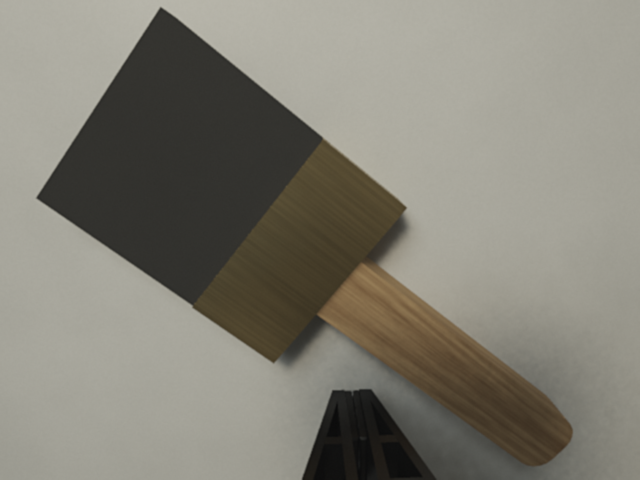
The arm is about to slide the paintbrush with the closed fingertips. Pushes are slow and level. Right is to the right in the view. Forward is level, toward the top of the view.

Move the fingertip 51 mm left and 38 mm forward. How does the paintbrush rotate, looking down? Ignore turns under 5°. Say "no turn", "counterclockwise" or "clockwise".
clockwise

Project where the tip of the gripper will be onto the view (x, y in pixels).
[158, 287]

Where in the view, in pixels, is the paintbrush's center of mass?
[308, 259]

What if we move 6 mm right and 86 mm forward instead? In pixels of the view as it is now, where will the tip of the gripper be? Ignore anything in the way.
[383, 94]
